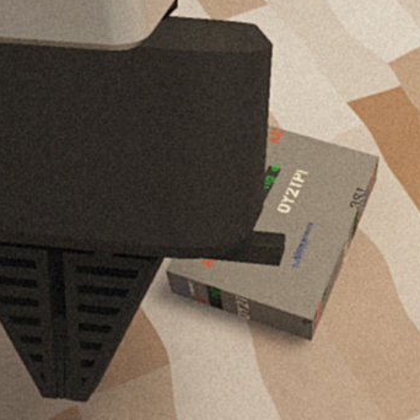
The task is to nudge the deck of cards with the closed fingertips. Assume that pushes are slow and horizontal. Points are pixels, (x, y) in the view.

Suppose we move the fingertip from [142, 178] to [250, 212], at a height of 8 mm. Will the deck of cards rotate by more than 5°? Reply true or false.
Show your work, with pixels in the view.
In the view, it goes mostly right.
The center of mass is at [279, 221].
The push's line passes through the center of mass.
Pushing right, through the center of mass, slides it with almost no turn.
Answer: false
